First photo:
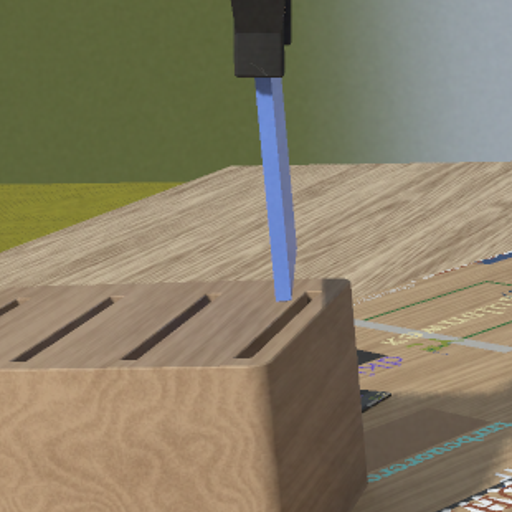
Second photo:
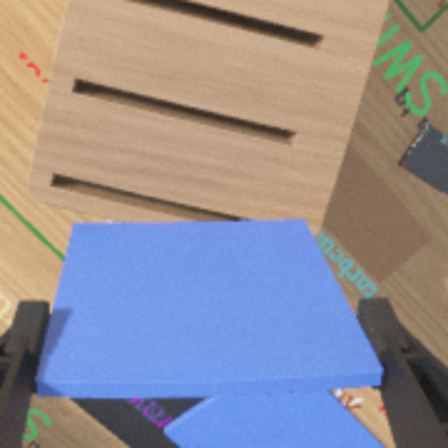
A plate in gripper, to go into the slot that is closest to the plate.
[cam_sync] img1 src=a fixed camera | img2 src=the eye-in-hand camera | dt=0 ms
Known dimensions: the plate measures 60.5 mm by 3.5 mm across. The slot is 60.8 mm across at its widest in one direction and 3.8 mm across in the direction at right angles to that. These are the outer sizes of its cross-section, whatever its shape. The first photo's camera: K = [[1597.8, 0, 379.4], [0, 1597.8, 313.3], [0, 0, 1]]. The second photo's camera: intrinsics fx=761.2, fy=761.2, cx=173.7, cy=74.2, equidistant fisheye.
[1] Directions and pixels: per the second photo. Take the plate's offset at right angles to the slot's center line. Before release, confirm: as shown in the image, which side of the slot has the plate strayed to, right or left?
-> Right

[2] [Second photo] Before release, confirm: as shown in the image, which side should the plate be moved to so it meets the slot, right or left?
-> Left

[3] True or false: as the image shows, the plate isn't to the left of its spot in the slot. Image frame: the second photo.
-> True

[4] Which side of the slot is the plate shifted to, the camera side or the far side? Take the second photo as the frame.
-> The far side, 3 mm.

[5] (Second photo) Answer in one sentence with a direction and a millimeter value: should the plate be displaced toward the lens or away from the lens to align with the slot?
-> It should be displaced 3 mm toward the lens.

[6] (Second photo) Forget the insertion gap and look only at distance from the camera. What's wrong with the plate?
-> Too far from the camera.

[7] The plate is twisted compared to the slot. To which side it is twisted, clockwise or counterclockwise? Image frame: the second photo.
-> Counterclockwise

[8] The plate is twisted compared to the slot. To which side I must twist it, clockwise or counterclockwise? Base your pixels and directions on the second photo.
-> Clockwise
